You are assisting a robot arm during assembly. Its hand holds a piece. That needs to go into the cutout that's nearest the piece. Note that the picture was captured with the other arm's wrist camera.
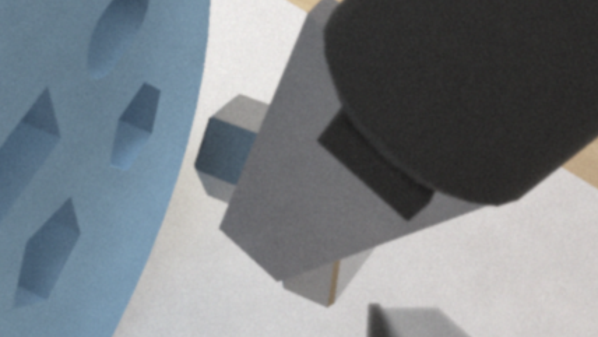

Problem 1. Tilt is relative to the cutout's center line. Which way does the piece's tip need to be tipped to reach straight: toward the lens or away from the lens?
Toward the lens, by 7°.

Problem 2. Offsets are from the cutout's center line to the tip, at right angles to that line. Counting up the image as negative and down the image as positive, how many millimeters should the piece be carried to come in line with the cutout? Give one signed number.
+4.1 mm

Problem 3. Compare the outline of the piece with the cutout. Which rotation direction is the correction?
Counterclockwise

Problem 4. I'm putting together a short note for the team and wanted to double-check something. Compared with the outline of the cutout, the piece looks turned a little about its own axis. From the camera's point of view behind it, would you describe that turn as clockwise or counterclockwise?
Clockwise

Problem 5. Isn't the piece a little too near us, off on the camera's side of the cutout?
Yes

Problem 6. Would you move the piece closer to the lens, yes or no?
No
